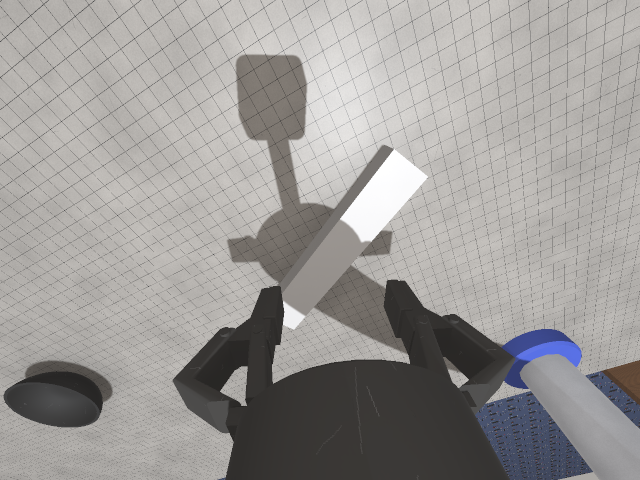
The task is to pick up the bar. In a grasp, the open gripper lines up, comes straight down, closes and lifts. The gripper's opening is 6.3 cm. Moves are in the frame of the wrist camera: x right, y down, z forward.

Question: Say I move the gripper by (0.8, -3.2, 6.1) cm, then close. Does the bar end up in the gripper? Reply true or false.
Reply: true

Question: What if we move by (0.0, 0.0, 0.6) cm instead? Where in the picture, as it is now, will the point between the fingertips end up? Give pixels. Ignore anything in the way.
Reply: (333, 294)

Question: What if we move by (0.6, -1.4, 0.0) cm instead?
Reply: (344, 273)

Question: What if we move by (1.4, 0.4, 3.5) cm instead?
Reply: (349, 290)

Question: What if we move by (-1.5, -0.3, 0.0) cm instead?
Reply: (309, 292)
